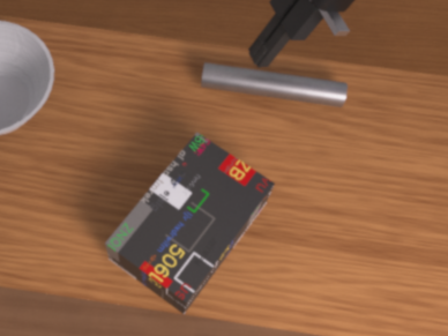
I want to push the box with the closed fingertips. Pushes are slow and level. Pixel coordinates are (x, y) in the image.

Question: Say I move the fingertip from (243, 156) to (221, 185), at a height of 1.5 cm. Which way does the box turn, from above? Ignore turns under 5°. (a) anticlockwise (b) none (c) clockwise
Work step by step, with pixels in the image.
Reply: In the image, it goes mostly down.
The center of mass is at (190, 221).
The push's line passes through the center of mass.
Pushing down, through the center of mass, slides it with almost no turn.
Answer: b
